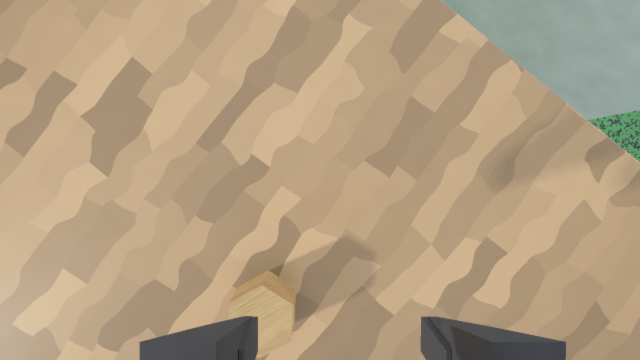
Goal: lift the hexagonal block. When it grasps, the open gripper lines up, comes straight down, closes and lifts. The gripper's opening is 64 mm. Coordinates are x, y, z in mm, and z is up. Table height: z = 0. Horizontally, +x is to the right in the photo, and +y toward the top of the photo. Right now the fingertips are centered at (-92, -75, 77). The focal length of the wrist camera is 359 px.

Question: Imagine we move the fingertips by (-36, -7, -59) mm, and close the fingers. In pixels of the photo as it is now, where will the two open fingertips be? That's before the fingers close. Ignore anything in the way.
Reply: (209, 298) and (324, 298)

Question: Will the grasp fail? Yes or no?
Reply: No

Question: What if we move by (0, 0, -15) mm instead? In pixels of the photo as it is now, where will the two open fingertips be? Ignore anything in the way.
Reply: (263, 318) and (410, 318)

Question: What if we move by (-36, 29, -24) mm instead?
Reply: (187, 247) and (327, 248)

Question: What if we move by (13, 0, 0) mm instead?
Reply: (292, 333) and (453, 333)
